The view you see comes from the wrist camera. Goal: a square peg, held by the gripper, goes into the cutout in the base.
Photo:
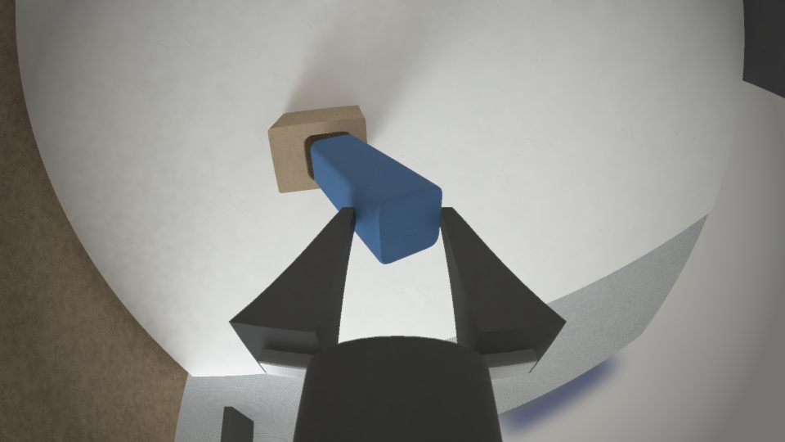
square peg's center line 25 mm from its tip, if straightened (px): (334, 170)
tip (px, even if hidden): (334, 159)
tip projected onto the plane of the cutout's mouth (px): (334, 156)
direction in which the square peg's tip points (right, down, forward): [-0.52, -0.45, 0.73]
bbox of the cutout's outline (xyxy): [303, 131, 355, 181]

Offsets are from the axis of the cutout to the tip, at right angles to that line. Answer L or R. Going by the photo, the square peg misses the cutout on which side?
R

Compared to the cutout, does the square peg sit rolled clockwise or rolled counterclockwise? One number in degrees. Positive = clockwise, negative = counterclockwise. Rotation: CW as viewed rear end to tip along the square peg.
0
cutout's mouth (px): (330, 156)
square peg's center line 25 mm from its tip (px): (346, 169)
